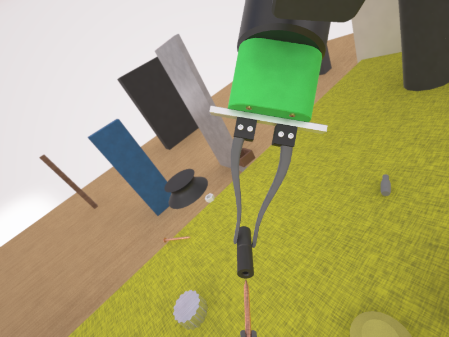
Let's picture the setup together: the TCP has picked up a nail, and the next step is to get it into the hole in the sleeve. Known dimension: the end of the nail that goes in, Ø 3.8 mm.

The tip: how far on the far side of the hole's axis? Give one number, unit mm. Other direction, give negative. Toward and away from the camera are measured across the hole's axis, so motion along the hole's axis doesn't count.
0.0

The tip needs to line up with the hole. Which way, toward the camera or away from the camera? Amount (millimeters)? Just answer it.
0.0 mm

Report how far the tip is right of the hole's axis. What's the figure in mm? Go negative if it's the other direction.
+0.1

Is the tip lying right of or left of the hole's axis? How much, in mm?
Right, 0.1 mm
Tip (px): [246, 279]
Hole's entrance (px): [245, 273]
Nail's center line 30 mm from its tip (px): [248, 327]
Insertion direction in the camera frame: [0.04, -0.56, 0.83]
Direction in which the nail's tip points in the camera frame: [0.04, -0.56, 0.83]
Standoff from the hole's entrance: 4.4 mm
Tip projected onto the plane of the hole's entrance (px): [245, 273]
